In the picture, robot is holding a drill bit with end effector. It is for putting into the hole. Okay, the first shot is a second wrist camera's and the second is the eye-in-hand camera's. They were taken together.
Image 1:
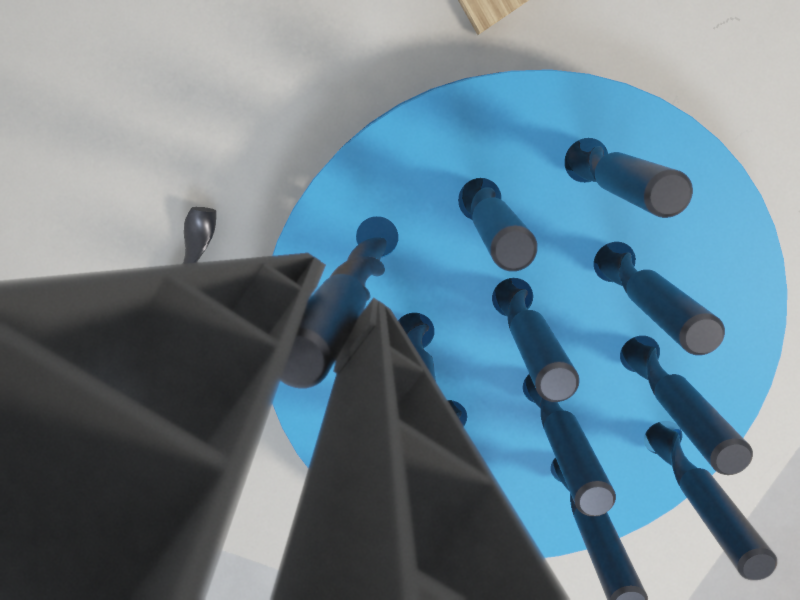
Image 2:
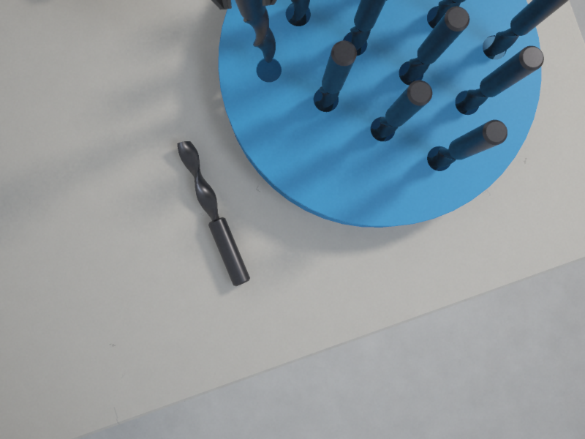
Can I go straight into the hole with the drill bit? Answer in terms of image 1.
Not yet. Tilt the drill bit's tail end 6° to the right and 3° toward the bottom of the picture, pivoting on its leading end. Then slide it straight in.
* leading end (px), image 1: (374, 252)
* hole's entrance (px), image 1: (377, 237)
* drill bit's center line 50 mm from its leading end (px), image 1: (344, 294)
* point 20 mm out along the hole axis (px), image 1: (375, 251)
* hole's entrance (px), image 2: (268, 69)
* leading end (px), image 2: (267, 52)
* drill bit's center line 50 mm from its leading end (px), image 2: (253, 9)
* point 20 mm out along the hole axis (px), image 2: (268, 56)
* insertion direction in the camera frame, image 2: [-0.04, 0.04, 1.00]
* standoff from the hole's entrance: 24.3 mm
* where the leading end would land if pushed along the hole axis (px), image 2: (268, 69)
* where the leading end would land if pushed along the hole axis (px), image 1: (377, 235)
